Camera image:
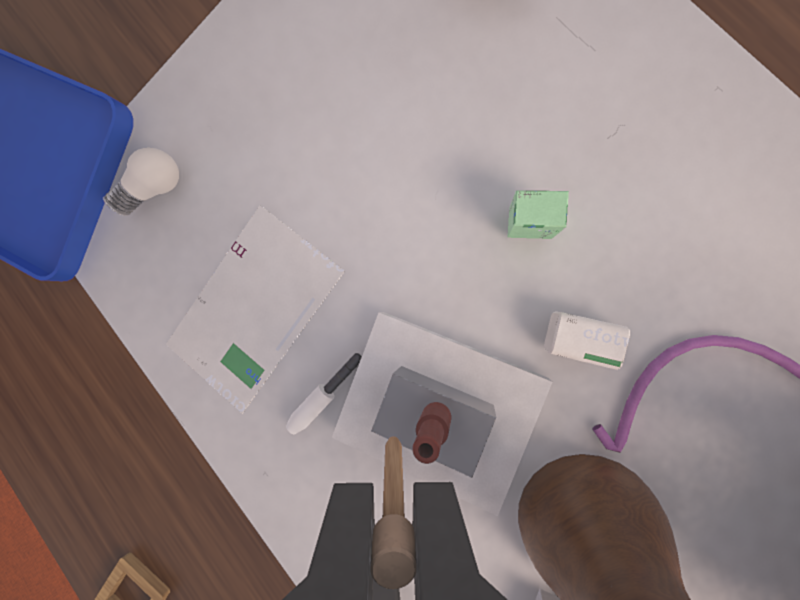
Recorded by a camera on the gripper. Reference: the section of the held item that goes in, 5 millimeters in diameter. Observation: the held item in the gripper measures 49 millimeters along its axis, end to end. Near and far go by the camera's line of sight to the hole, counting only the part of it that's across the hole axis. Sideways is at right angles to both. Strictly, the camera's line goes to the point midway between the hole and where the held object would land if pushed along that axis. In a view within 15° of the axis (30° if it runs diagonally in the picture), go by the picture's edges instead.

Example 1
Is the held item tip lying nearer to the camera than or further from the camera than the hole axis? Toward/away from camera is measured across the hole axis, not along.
nearer
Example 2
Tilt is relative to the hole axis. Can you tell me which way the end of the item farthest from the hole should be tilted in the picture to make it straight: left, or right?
Left
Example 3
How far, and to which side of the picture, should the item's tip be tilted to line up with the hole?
13.8° to the right
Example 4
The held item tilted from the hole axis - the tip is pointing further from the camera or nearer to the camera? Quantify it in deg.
nearer, 2.5 degrees
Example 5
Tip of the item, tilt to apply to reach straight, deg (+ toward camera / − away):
-2.5°
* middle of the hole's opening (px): [425, 450]
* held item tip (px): [393, 441]
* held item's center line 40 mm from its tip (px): [393, 536]
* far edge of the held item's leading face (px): [391, 446]
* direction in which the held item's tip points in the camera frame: [-0.02, -0.13, 0.99]
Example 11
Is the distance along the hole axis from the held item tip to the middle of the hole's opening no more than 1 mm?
no
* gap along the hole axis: 27.7 mm
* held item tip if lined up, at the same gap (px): [414, 484]
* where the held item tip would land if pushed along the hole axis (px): [408, 415]
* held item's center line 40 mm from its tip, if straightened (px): [354, 509]
